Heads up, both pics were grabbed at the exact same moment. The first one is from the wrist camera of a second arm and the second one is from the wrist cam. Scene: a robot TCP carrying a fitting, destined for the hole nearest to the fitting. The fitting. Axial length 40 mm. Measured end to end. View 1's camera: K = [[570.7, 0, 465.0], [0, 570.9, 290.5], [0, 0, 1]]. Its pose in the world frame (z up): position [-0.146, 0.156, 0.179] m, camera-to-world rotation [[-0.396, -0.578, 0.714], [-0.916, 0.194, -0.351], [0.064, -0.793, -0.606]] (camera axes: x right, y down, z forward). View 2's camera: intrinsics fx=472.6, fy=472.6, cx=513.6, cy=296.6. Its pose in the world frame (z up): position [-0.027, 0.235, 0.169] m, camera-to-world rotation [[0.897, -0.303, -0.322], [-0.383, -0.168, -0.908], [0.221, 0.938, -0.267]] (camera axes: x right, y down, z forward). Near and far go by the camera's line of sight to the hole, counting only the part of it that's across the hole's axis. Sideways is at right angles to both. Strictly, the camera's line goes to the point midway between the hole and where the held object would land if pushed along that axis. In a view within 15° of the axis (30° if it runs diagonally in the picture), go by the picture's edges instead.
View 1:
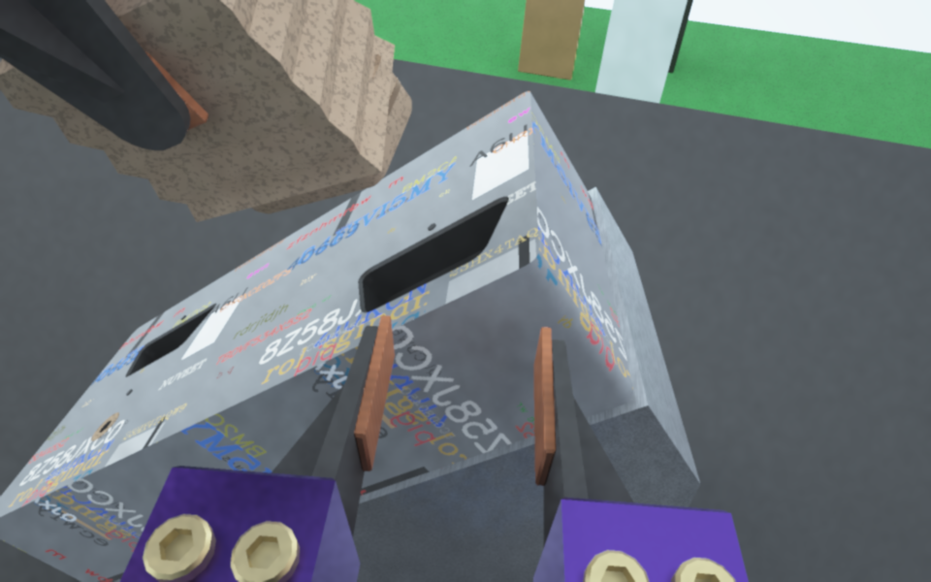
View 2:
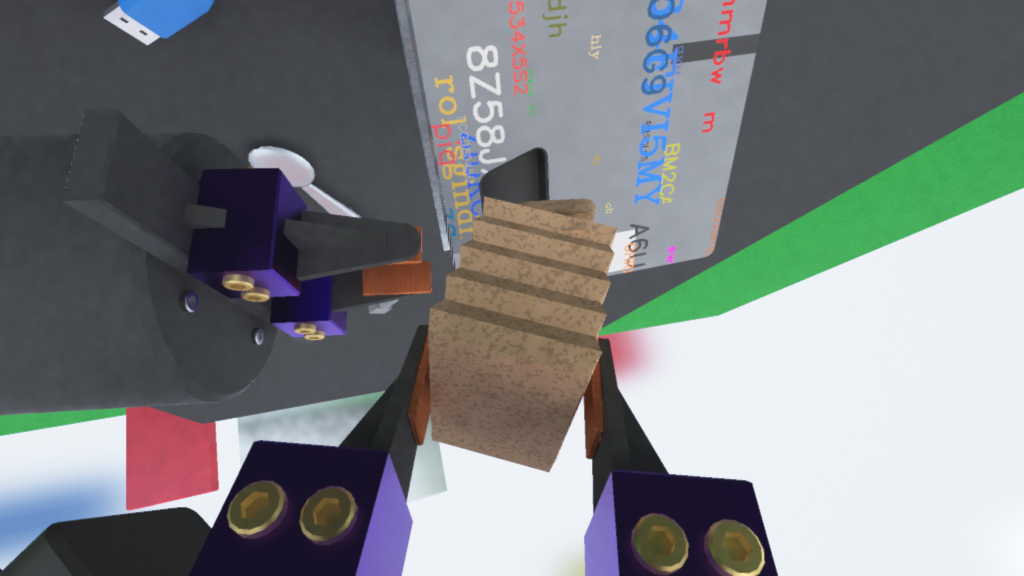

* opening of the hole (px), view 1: (425, 259)
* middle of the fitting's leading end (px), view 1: (324, 164)
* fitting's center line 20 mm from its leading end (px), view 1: (241, 84)
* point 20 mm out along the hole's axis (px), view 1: (359, 178)
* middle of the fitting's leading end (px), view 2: (543, 255)
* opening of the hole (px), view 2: (517, 219)
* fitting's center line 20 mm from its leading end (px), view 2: (523, 322)
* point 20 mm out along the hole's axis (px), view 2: (536, 257)
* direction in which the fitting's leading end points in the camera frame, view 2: [0.23, -0.70, 0.68]
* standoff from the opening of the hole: 25 mm
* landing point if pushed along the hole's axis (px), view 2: (517, 206)
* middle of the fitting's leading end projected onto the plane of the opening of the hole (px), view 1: (410, 266)
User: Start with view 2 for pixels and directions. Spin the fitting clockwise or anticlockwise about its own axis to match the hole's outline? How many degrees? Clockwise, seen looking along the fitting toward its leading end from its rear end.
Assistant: 11.0° anticlockwise
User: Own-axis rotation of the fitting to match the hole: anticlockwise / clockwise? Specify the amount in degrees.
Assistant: 11.0° anticlockwise
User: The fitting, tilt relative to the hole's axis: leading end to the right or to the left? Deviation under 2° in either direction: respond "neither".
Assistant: right
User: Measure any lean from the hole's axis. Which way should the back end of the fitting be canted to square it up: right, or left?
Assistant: It should be canted right.
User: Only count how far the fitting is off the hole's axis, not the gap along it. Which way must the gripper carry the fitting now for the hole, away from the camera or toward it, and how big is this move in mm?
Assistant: Away from the camera, 3 mm.
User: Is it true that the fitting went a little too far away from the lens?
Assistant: No
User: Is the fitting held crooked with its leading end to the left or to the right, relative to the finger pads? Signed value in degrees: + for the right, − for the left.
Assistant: 9.0
